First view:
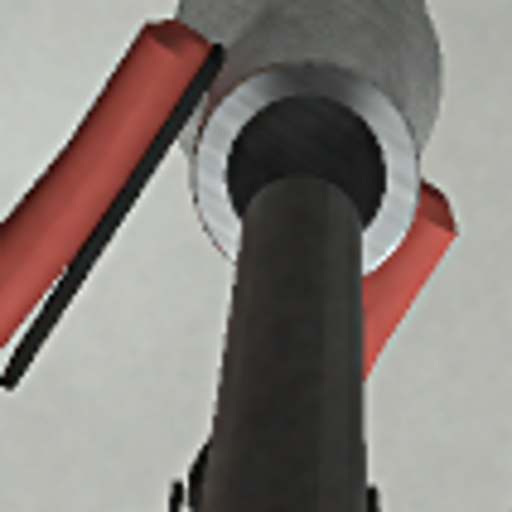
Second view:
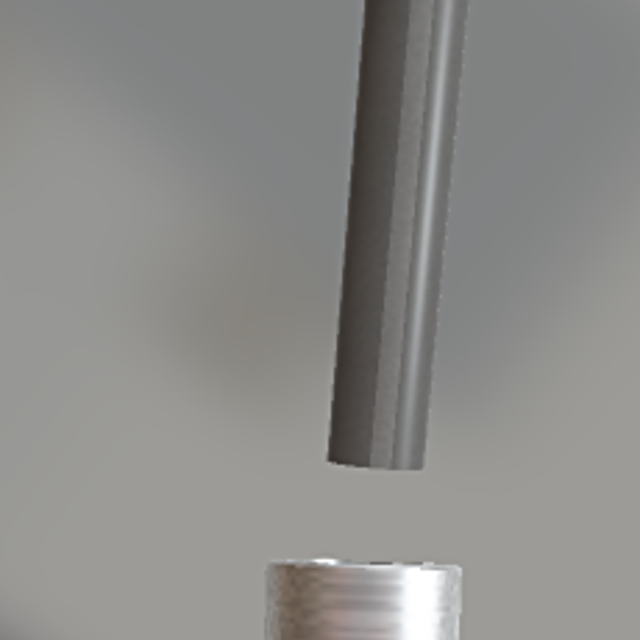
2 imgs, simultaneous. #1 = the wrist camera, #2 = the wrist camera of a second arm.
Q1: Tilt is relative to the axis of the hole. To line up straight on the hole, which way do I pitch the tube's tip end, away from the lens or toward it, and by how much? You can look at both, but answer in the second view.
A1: Toward the lens, 8°
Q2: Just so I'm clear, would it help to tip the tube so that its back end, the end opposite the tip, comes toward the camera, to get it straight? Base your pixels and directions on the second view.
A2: No
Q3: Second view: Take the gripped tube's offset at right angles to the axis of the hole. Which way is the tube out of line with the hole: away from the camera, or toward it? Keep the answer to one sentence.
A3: It is out of line toward the camera.
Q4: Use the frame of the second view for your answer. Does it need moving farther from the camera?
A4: Yes.
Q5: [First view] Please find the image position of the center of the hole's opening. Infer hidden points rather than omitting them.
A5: (306, 175)
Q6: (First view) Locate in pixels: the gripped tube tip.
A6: (301, 233)
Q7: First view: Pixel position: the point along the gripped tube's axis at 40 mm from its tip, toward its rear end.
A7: (285, 487)
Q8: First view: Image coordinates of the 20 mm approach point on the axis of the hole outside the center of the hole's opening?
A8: (308, 232)
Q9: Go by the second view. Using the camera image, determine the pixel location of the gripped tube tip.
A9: (375, 464)
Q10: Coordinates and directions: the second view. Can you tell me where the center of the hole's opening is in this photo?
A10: (363, 562)
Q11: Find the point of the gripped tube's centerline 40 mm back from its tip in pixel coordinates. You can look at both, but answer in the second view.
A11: (408, 87)
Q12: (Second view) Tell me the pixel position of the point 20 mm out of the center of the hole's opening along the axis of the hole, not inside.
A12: (369, 386)
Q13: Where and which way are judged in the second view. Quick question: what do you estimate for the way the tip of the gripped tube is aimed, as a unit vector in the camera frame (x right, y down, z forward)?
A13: [-0.08, 0.98, 0.20]
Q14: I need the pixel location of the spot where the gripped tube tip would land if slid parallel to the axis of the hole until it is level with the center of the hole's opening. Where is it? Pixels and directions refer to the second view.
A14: (371, 563)
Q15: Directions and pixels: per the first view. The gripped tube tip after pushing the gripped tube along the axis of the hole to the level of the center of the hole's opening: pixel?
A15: (300, 201)
